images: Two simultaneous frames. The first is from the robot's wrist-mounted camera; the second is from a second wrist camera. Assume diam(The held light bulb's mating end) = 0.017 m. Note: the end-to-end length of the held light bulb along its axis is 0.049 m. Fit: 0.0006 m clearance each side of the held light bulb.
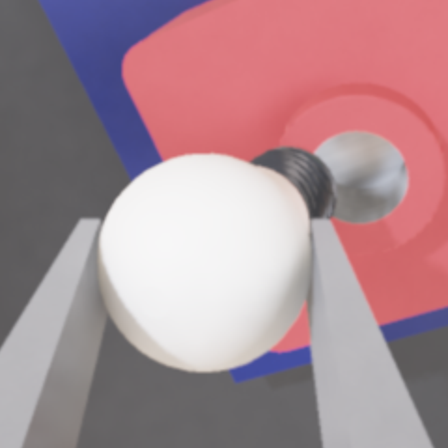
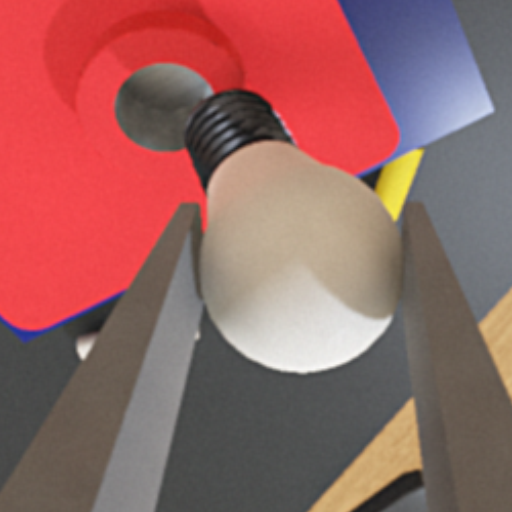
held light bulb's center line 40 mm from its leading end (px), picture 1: (189, 274)

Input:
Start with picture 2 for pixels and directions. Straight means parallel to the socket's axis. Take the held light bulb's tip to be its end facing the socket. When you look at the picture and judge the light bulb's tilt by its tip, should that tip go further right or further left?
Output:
The tip should go further right.

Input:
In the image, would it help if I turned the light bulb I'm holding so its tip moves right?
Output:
Yes
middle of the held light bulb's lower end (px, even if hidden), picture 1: (292, 190)
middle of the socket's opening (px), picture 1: (357, 178)
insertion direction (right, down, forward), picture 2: [-0.19, -0.50, 0.84]
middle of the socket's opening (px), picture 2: (166, 109)
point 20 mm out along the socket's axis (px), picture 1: (351, 225)
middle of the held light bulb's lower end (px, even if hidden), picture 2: (229, 127)
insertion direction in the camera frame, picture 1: [0.19, -0.35, 0.92]
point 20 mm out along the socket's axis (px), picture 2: (165, 168)
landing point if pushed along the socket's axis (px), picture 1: (298, 173)
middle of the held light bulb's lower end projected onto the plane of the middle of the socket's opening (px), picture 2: (226, 105)

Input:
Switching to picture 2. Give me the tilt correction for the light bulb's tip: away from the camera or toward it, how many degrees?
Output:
Away from the camera, 5°

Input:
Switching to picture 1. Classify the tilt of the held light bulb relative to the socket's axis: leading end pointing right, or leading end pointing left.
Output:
right

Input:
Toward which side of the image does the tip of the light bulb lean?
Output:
Right
